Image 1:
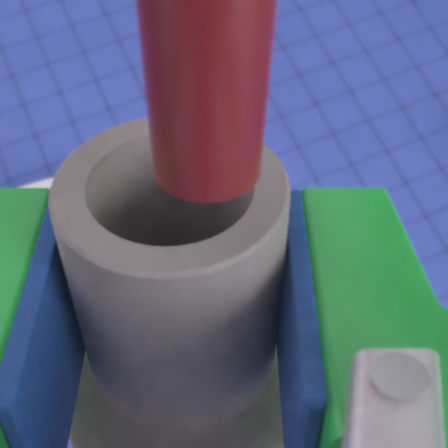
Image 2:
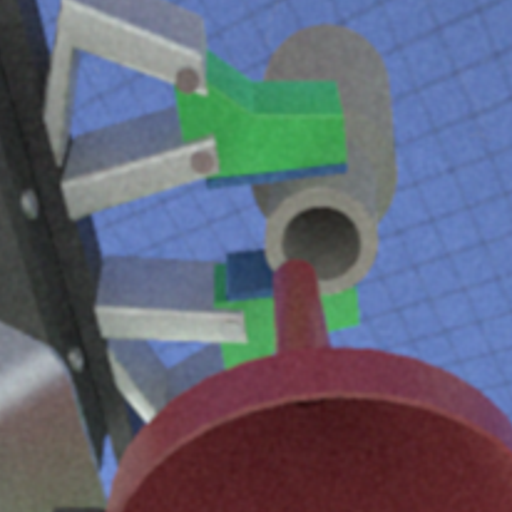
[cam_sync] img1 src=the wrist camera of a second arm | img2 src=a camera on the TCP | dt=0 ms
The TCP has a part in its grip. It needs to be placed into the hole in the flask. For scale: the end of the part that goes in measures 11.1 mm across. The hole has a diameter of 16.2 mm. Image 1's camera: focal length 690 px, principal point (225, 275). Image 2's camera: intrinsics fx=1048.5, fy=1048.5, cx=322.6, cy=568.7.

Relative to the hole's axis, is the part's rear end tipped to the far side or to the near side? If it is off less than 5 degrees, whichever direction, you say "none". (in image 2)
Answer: none
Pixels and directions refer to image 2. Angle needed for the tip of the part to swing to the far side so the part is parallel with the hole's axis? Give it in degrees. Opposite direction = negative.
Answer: 0
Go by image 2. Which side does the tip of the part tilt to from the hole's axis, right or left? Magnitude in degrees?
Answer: Left, 5 degrees
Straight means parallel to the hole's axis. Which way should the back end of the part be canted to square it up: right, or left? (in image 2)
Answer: It should be canted left.
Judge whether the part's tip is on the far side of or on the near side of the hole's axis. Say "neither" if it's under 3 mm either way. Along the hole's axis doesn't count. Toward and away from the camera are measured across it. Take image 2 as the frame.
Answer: Far side
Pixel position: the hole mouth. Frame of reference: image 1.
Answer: (170, 184)
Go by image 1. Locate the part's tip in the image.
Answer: (207, 169)
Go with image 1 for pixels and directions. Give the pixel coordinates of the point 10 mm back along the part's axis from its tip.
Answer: (206, 56)
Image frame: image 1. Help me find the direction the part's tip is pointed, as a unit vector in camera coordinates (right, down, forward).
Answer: [-0.02, 0.72, 0.69]
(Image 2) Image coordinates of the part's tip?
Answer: (295, 279)
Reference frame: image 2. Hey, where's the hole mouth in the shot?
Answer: (321, 244)
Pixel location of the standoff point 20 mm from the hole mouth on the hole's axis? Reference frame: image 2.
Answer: (319, 294)
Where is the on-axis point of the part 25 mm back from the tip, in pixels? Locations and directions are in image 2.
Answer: (302, 347)
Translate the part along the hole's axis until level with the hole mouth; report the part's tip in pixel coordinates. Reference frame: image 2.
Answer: (296, 263)
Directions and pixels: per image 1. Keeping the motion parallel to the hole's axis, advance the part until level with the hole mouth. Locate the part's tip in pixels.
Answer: (208, 225)
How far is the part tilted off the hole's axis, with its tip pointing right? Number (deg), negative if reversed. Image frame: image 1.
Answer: -1
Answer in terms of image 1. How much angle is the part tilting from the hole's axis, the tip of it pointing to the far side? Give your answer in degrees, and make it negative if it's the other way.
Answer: -5
